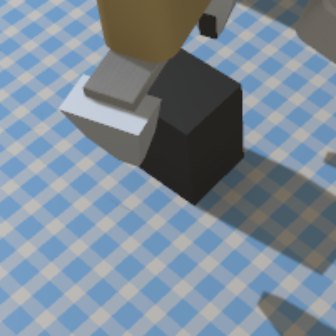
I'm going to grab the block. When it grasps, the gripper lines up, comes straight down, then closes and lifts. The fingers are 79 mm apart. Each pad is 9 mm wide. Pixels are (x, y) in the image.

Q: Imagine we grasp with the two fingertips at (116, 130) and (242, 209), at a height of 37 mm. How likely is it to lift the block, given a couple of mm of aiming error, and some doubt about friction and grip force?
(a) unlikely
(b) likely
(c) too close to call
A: a
